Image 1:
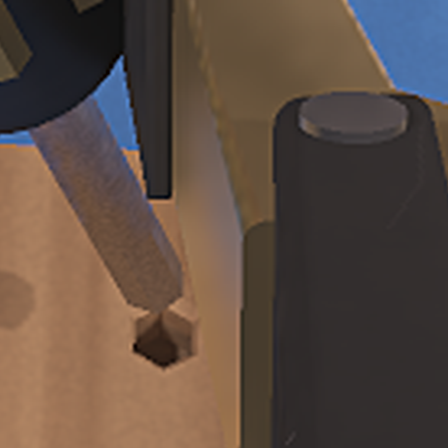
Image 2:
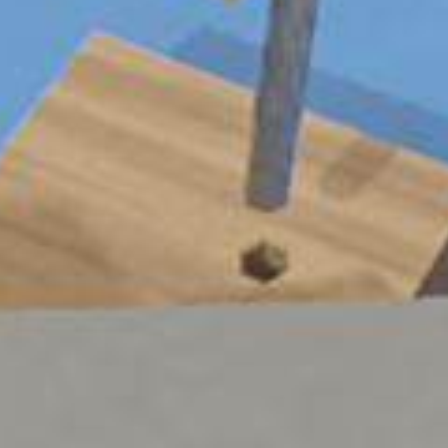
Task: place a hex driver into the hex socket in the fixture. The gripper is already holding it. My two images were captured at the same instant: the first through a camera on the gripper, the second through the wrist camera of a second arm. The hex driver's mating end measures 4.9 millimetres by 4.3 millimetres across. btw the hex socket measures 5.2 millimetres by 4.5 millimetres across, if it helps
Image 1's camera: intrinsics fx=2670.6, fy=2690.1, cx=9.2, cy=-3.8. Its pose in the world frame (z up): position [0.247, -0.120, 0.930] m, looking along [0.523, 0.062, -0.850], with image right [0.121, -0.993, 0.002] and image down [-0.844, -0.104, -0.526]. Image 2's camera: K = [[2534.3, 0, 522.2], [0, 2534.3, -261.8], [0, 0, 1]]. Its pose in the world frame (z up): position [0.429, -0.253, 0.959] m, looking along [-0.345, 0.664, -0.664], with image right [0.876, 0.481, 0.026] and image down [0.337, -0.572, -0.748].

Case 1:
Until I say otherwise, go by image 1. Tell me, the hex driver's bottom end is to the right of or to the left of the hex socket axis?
left
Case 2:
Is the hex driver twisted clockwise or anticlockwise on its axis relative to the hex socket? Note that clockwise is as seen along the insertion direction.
anticlockwise
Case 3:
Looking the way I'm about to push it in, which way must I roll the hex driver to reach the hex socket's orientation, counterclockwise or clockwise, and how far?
Clockwise, 5°.
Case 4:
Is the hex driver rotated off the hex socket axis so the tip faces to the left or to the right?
right
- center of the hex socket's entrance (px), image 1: (163, 334)
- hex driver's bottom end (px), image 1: (155, 286)
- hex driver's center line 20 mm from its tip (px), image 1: (83, 154)
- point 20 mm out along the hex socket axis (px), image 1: (178, 214)
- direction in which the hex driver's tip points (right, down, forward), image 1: [0.29, 0.53, 0.80]
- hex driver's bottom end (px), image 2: (264, 200)
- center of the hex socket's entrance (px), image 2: (264, 260)
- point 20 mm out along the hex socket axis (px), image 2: (256, 136)
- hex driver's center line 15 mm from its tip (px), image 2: (282, 79)
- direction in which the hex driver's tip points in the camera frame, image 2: [-0.16, 0.88, 0.44]
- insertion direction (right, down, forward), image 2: [-0.03, 0.75, 0.66]
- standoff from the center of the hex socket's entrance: 8.6 mm
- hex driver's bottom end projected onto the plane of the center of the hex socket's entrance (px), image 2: (268, 252)
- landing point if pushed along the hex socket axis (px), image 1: (150, 336)
